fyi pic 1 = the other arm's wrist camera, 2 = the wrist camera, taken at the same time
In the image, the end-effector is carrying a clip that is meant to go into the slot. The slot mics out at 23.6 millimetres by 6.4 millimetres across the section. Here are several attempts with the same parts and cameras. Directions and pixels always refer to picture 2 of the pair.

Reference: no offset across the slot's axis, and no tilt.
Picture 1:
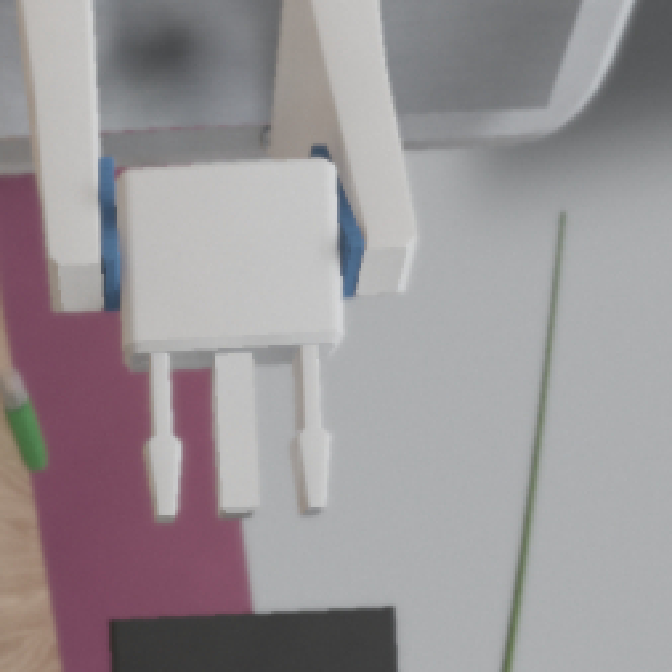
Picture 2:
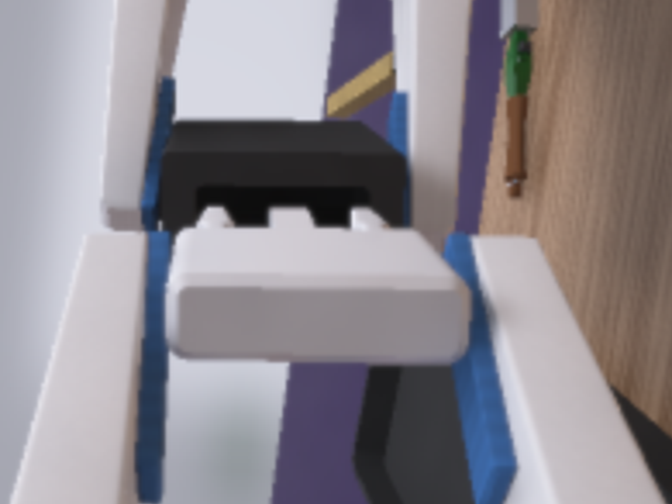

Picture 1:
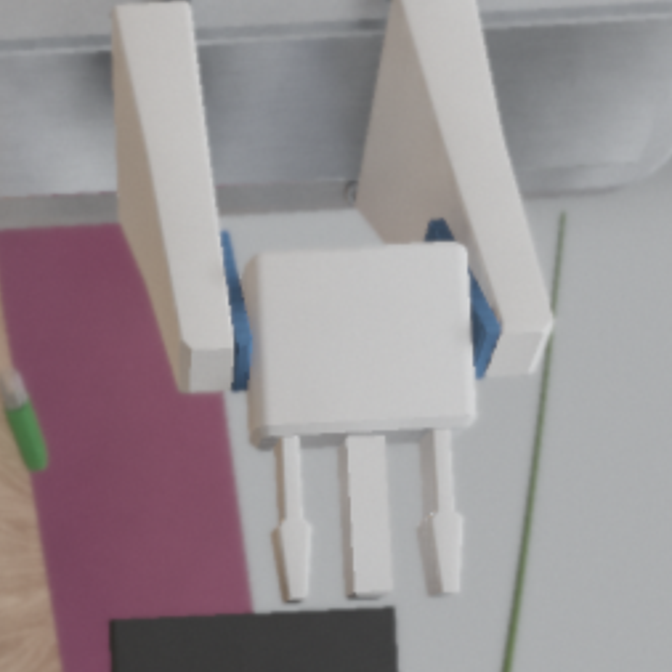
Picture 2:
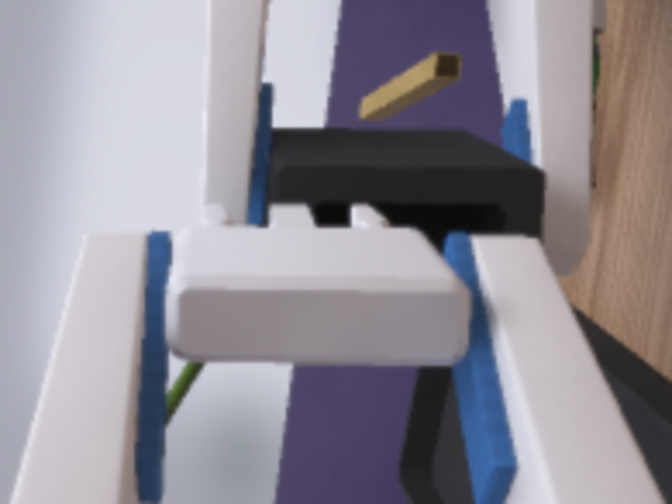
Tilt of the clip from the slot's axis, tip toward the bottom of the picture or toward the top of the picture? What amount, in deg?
up, 1 deg
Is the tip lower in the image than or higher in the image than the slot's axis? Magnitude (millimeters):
higher, 0.6 mm
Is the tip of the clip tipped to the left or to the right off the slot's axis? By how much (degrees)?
0 deg
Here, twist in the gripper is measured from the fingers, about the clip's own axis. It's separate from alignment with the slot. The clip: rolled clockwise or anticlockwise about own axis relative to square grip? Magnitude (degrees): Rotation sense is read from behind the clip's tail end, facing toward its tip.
0 deg
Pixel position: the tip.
(287, 224)

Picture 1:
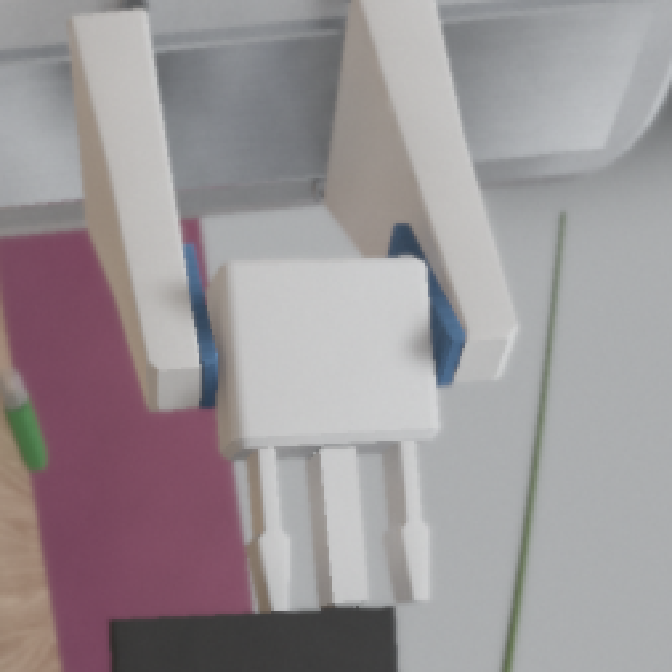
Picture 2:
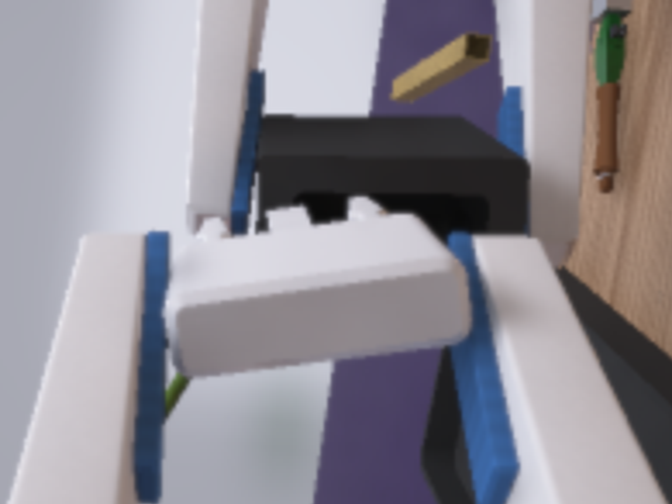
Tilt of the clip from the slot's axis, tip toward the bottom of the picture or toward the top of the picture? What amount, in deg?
down, 1 deg
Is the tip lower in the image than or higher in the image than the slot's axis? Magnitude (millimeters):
lower, 1.2 mm
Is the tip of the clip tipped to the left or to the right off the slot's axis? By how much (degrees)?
left, 2 deg
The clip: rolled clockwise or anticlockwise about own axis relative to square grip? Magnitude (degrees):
anticlockwise, 9 deg
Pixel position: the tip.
(287, 227)
